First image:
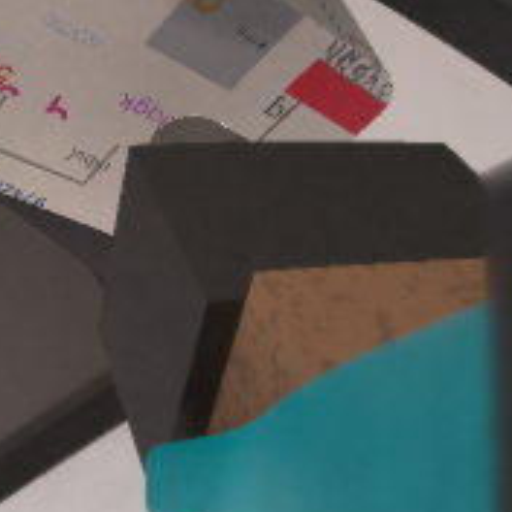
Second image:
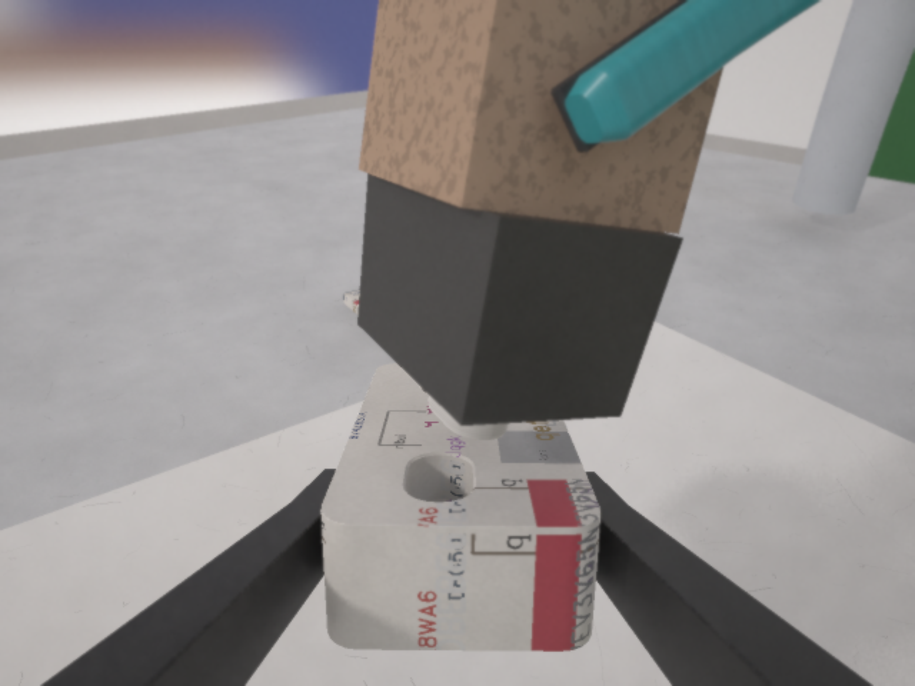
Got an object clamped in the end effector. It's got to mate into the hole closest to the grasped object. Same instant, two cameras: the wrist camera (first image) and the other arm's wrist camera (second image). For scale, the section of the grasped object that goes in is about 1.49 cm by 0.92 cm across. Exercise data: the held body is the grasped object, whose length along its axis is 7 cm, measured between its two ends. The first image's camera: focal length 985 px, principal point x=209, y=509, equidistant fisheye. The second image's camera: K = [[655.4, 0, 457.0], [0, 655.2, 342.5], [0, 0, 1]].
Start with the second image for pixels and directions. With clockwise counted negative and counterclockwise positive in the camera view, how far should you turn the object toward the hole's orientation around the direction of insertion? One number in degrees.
-27.1°

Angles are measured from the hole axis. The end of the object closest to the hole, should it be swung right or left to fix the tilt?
It should be swung right.

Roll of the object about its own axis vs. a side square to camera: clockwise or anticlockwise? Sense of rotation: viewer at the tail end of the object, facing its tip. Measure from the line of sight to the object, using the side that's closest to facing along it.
Anticlockwise

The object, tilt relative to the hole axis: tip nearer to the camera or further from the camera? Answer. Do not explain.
Further

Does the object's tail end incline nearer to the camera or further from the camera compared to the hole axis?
Nearer
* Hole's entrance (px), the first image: x=205, y=158
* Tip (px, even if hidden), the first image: x=243, y=188
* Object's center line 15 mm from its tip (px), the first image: x=298, y=271
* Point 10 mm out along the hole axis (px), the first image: x=225, y=214
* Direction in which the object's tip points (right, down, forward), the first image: [-0.36, -0.78, 0.52]
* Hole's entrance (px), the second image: x=439, y=475
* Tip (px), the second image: x=466, y=417
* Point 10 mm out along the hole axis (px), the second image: x=440, y=412
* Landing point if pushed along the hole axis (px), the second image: x=465, y=474
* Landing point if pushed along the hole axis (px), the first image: x=224, y=137

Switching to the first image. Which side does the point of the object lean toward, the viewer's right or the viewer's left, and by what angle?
The viewer's left, 8.7°

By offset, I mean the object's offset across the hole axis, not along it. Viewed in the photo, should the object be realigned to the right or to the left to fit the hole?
Left

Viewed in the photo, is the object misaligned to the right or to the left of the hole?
Right
